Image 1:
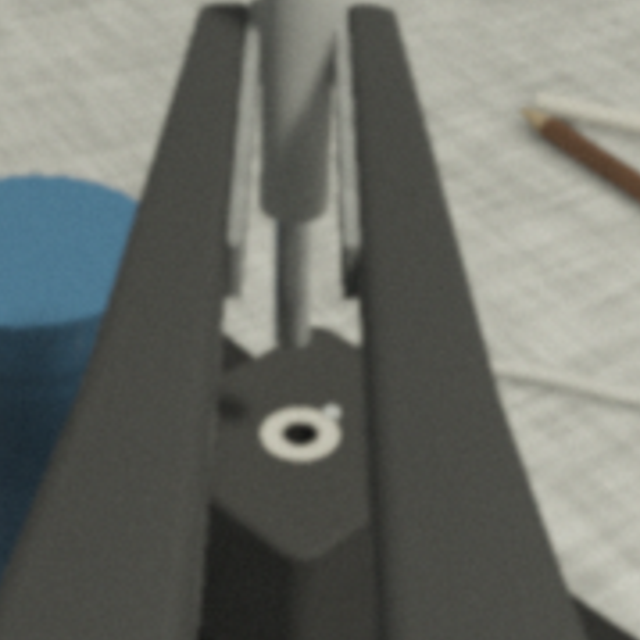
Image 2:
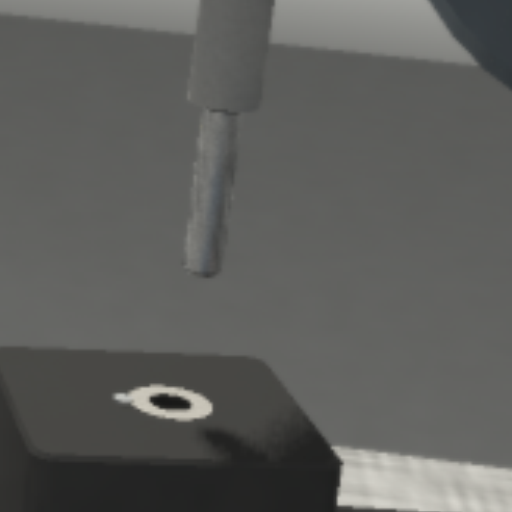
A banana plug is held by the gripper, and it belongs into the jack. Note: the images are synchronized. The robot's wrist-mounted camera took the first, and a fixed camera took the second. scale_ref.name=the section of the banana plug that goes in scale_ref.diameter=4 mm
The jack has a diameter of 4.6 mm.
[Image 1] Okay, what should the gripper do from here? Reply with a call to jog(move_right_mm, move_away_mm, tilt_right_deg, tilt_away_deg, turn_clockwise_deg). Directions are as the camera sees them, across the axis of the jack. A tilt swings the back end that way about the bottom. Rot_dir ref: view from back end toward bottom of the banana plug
jog(1.3, 0.8, 0, 0, 0)
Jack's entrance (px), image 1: (300, 434)
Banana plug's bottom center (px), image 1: (291, 341)
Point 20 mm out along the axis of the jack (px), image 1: (303, 297)
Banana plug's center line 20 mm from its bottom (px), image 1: (294, 188)
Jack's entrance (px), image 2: (170, 402)
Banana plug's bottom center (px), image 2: (201, 272)
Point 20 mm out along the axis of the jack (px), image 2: (193, 219)
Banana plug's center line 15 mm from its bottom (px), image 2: (220, 131)
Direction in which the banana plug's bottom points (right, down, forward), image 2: [-0.08, 0.97, 0.24]
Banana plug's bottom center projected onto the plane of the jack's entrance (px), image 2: (184, 404)
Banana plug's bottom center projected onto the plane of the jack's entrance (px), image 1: (289, 438)
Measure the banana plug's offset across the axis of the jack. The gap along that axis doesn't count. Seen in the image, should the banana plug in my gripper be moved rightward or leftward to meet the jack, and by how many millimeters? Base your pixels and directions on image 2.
Leftward, 1.5 mm
